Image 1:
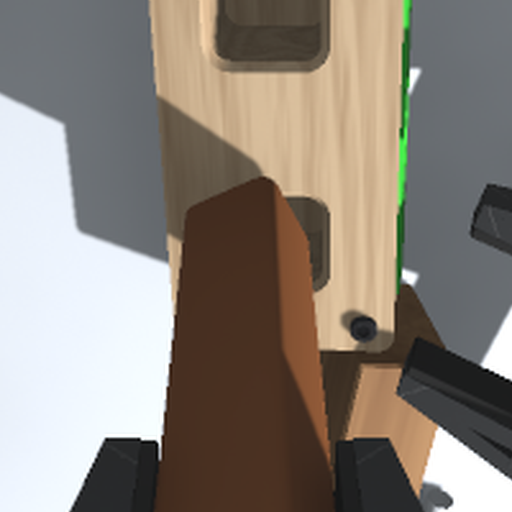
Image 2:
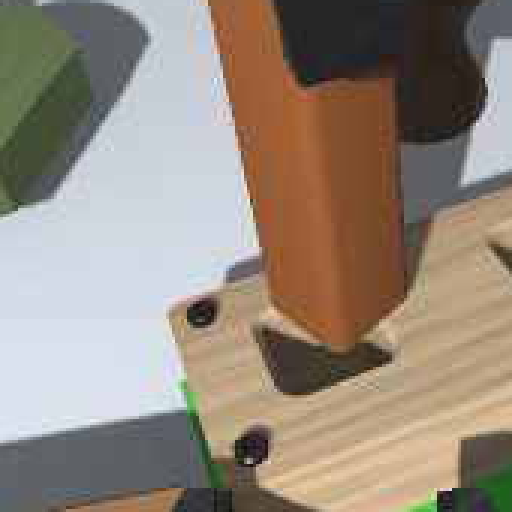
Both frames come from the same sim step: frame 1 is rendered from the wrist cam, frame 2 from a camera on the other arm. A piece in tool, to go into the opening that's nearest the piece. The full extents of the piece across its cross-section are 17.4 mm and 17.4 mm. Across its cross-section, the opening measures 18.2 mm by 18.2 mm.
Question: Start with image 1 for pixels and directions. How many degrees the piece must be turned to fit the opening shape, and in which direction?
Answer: 24° clockwise
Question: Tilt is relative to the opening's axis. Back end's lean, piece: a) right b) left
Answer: a
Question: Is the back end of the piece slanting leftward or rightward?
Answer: It slants rightward.
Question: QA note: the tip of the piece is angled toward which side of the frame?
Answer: Left
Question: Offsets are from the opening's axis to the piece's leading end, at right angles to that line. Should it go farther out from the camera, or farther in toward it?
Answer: Farther out from the camera, 4 mm.
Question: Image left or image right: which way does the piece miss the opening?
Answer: Image left
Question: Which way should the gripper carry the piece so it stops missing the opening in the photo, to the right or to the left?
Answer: It should carry it to the right.
